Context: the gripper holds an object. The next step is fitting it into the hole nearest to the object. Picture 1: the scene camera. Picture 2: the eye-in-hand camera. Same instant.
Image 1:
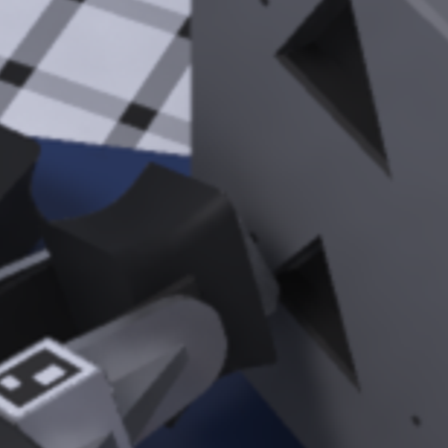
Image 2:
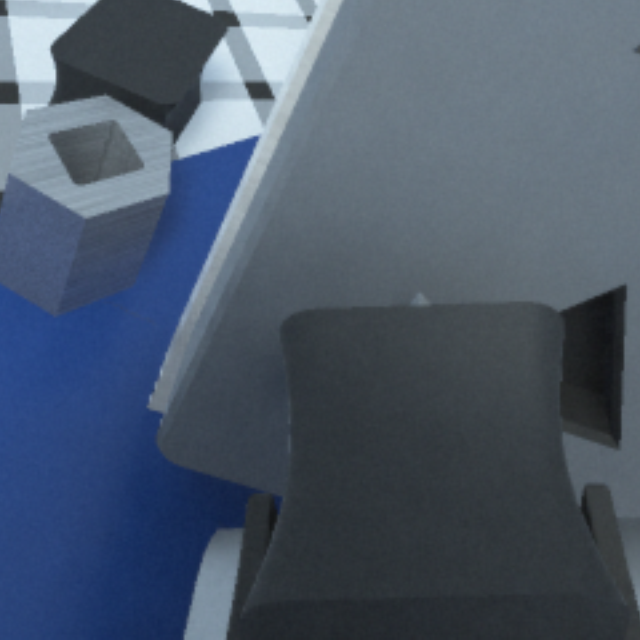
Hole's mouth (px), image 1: (313,304)
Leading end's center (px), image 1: (240,247)
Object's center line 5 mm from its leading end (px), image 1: (219,260)
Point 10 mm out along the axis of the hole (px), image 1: (267,328)
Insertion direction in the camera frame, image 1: [0.82, -0.48, 0.32]
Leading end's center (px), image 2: (422,356)
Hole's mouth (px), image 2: (546,375)
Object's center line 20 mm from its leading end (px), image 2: (430,557)
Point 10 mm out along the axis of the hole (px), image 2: (557,457)
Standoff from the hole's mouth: 4.0 mm
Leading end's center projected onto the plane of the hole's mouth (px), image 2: (423,326)
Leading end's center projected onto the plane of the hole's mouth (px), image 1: (259,238)

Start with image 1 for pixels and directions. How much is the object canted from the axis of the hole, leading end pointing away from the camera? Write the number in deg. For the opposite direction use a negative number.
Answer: 2

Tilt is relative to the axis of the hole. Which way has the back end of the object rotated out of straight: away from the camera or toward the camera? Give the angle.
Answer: Toward the camera, 2°

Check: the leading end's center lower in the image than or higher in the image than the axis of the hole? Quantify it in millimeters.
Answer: Higher, 14.8 mm

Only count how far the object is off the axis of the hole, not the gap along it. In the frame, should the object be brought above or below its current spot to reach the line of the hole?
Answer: Below

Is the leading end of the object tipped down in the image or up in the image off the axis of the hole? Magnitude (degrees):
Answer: Up, 4°

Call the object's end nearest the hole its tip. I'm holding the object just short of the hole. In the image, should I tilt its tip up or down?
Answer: Down

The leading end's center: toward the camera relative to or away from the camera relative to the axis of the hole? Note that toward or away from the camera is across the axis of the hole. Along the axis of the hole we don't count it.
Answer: Away

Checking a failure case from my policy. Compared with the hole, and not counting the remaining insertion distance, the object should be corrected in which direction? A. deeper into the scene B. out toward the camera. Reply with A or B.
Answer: B

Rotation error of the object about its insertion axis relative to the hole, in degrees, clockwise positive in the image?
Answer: -26

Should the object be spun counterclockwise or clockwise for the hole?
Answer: Clockwise
